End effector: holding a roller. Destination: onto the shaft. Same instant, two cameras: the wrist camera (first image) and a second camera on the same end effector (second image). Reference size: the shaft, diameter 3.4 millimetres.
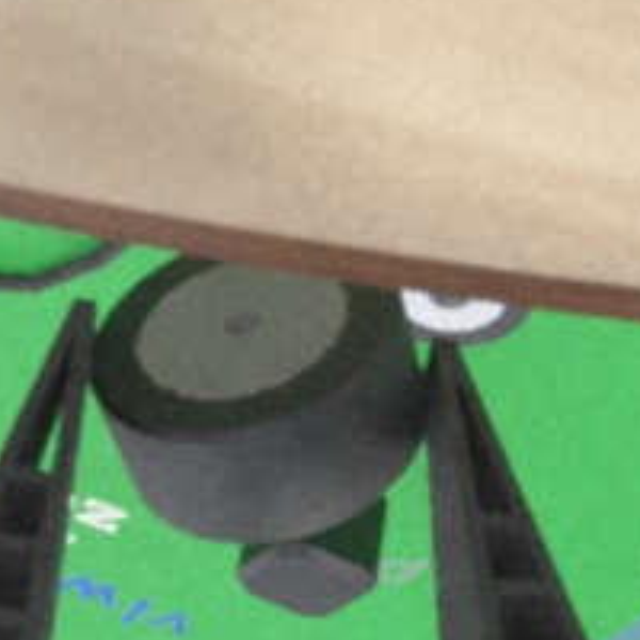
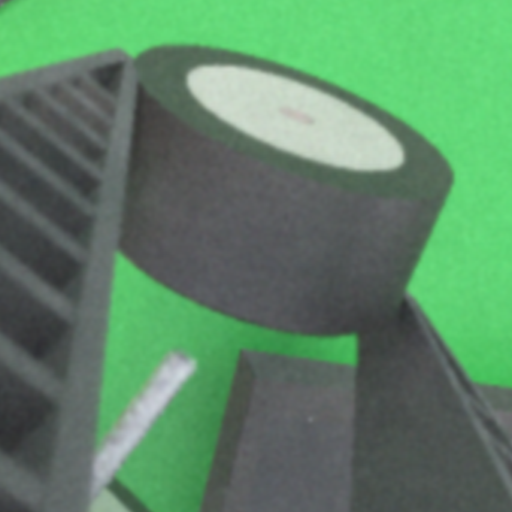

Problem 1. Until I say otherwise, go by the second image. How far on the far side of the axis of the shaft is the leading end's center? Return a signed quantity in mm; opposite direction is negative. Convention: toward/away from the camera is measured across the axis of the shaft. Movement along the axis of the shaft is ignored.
-6.9

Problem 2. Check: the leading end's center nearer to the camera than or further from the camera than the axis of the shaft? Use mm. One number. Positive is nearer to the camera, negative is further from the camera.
6.9

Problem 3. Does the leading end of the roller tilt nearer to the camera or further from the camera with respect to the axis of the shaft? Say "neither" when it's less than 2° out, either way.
further

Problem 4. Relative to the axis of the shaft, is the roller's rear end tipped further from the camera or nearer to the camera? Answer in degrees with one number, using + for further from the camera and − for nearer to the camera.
-16

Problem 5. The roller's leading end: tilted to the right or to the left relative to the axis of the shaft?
right

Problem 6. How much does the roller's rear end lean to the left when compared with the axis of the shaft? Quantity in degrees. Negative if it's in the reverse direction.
14
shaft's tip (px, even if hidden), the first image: (215, 181)
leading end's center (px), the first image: (240, 322)
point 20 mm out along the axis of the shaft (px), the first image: (210, 313)
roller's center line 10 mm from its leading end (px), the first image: (265, 395)
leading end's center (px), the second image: (243, 250)
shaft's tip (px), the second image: (187, 353)
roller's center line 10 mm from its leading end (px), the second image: (278, 160)
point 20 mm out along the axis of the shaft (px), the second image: (302, 202)
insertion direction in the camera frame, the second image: [-0.60, 0.79, 0.15]
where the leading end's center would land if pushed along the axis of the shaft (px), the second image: (163, 355)
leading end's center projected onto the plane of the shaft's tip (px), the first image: (246, 232)

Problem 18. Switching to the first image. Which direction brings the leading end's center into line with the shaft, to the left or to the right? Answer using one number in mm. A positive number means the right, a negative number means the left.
-3.2

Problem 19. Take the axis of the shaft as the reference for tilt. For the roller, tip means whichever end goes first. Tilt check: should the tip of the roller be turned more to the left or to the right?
right

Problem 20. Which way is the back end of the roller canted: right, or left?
It's canted right.
